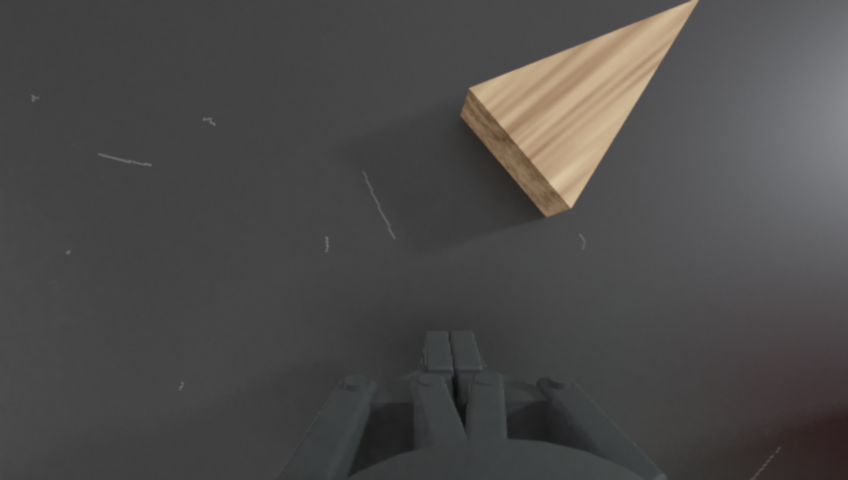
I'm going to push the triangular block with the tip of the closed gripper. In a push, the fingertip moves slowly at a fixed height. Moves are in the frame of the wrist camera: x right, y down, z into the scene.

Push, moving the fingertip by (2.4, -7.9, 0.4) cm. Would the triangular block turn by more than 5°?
Yes

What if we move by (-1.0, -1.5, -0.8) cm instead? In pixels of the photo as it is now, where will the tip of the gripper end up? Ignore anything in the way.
(409, 311)
